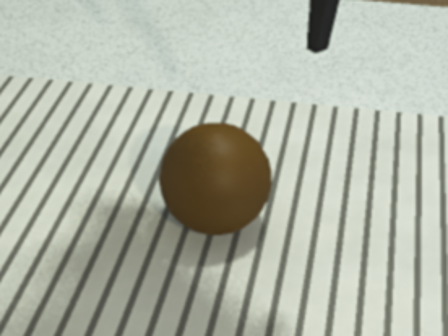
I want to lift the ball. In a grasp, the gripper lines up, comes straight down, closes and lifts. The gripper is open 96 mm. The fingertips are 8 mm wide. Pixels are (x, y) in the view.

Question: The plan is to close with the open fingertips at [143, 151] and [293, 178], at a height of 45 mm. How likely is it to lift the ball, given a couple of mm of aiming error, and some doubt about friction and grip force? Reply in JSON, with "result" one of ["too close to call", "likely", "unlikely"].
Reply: {"result": "too close to call"}
